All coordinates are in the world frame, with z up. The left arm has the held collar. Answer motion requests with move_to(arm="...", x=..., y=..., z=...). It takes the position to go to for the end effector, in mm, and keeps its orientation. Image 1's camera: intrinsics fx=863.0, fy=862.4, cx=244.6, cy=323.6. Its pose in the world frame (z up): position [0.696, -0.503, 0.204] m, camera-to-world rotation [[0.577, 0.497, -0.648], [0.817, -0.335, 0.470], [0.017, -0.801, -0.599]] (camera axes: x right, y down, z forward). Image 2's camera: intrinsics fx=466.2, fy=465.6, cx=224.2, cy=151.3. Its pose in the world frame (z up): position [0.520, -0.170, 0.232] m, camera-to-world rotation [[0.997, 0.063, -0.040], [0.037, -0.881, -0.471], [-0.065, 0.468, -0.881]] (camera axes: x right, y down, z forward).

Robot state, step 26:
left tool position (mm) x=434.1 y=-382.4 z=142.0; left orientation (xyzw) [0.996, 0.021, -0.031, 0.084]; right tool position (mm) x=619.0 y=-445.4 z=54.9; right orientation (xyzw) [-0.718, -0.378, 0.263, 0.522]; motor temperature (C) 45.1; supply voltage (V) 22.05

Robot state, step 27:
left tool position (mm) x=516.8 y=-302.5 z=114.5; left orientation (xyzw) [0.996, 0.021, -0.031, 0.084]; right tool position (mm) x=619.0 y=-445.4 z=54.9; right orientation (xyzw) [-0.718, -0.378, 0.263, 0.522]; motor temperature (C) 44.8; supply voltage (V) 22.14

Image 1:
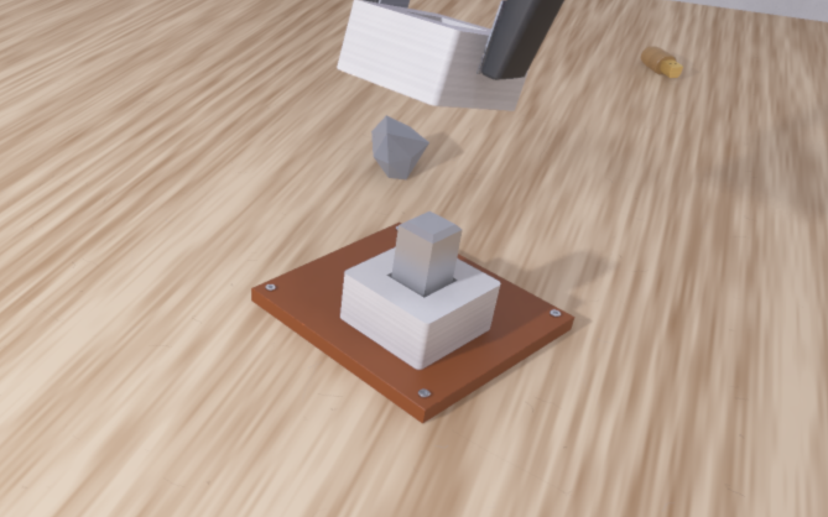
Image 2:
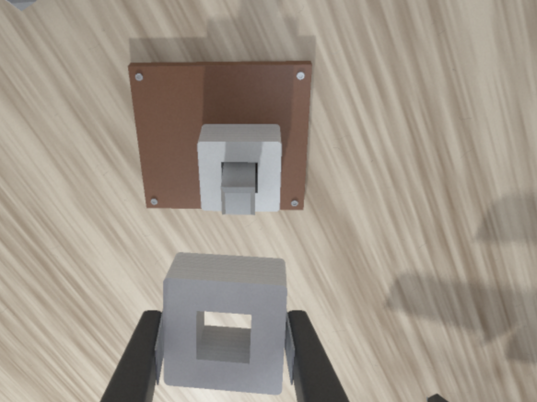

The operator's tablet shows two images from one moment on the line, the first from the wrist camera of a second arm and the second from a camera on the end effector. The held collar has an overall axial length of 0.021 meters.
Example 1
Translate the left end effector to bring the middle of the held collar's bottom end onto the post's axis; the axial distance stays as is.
move_to(arm="left", x=517.6, y=-290.4, z=114.5)

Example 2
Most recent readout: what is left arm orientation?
[0.996, 0.021, -0.031, 0.084]

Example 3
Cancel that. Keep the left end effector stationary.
move_to(arm="left", x=516.8, y=-302.5, z=114.5)
